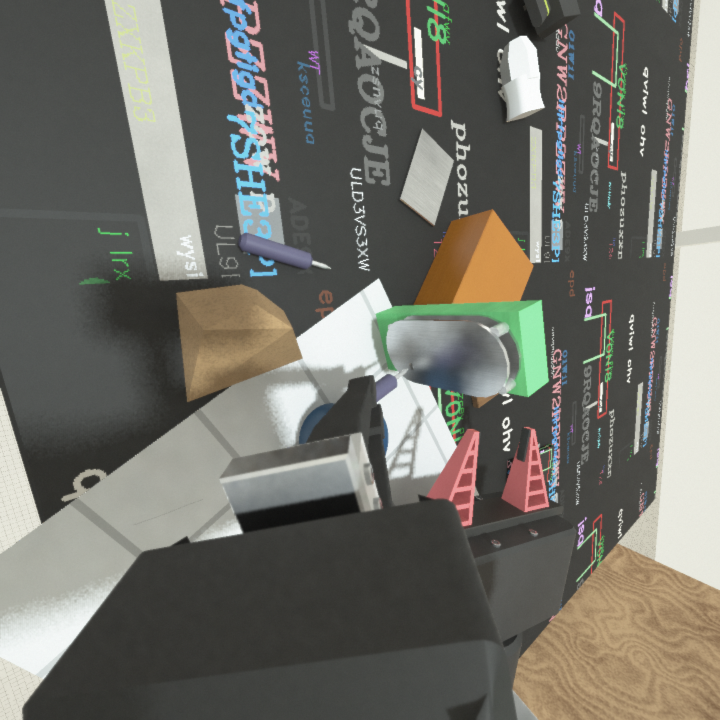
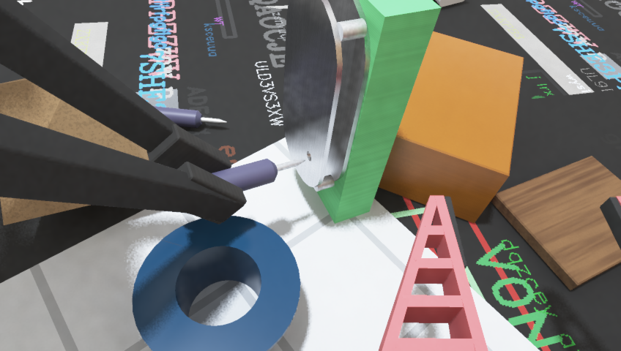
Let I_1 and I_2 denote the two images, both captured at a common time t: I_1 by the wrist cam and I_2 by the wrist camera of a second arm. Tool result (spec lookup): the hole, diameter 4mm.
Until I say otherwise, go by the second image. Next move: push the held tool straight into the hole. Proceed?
Not yet. Swing the held tool's rear end 7.7 deg away from the camera, pivoting on its tip. Move the held tool 1.0 mm up in the image. Then guide it straight in.
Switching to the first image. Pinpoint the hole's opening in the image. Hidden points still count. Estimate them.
(411, 366)
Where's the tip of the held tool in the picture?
(408, 368)
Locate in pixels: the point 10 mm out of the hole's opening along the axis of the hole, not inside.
(398, 372)
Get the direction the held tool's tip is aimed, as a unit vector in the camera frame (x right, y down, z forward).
[0.70, -0.44, 0.56]
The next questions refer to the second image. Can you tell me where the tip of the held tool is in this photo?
(305, 160)
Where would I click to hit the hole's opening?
(309, 156)
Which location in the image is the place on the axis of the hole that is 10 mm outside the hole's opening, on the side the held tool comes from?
(284, 163)
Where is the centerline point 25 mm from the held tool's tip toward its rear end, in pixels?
(243, 177)
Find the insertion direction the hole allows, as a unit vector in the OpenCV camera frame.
[0.91, -0.27, 0.32]
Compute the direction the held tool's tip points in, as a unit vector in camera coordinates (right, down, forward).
[0.86, -0.26, 0.45]
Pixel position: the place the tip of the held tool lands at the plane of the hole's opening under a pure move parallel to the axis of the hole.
(309, 159)
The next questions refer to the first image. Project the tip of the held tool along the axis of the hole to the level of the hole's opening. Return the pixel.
(410, 367)
